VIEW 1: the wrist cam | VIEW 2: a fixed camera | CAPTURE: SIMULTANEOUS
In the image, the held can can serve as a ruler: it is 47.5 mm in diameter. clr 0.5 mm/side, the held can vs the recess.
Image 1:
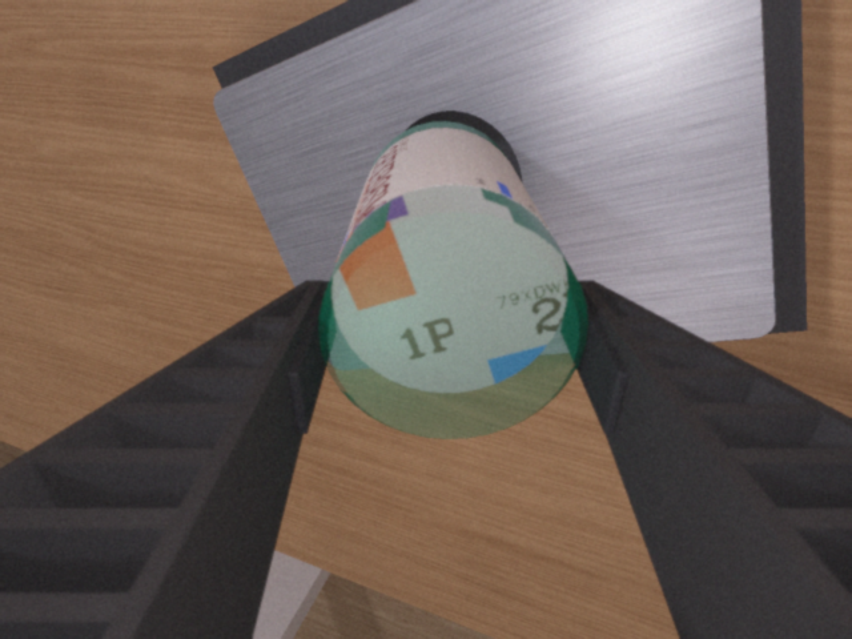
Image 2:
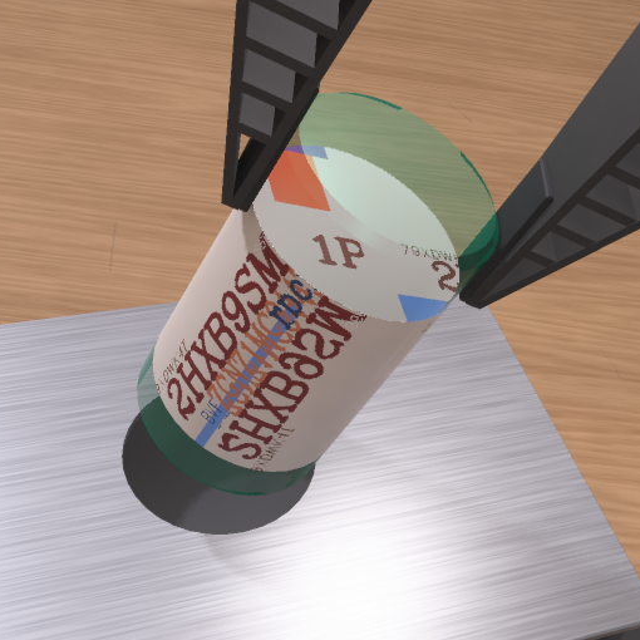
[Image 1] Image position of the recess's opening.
[451, 186]
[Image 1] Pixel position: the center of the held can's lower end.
[441, 199]
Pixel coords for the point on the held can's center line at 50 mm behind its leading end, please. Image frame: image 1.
[446, 265]
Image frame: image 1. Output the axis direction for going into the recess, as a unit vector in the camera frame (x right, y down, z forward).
[0.35, -0.48, 0.80]
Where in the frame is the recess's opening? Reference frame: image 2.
[220, 452]
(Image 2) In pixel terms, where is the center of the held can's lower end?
[228, 414]
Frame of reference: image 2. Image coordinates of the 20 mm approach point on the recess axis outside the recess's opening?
[223, 401]
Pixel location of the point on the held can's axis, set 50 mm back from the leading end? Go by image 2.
[321, 282]
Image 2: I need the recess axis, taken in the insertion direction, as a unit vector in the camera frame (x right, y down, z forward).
[-0.14, 0.70, 0.70]
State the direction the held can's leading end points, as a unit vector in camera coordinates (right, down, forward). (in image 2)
[-0.48, 0.62, 0.63]
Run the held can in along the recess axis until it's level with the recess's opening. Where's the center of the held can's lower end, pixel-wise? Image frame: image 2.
[226, 452]
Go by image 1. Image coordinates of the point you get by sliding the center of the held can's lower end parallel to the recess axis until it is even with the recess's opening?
[455, 186]
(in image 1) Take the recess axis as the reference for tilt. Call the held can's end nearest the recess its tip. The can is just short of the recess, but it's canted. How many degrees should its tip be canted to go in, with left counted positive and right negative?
-21°
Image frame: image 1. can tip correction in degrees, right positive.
21
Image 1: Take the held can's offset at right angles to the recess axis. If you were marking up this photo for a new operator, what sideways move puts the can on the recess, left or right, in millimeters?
Left, 1.4 mm
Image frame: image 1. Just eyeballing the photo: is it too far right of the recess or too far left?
It's too far right.
